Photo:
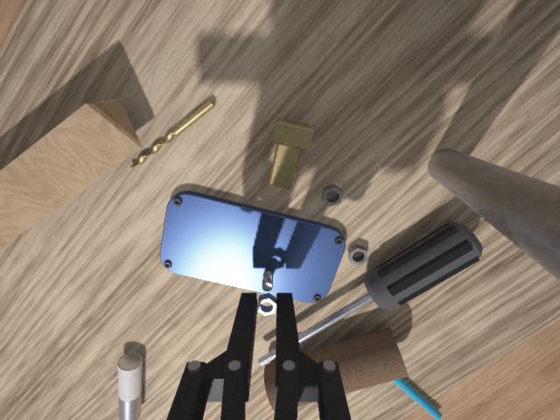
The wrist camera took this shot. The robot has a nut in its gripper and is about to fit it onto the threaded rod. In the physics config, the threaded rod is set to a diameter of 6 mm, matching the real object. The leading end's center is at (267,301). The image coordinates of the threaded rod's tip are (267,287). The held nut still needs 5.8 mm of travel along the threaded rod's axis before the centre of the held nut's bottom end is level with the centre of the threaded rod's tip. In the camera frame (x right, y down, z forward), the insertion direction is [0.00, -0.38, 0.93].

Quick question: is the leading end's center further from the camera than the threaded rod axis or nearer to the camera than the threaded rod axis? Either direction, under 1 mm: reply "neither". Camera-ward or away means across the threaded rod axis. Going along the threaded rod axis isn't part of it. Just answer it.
further
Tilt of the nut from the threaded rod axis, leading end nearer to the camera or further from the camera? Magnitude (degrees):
0°
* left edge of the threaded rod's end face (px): (261,287)
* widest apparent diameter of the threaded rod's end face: 11 px
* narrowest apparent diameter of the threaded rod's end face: 9 px
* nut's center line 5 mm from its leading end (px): (266,307)
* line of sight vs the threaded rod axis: 35°
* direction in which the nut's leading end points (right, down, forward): [0.00, -0.38, 0.93]
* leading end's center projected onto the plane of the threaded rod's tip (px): (267,294)
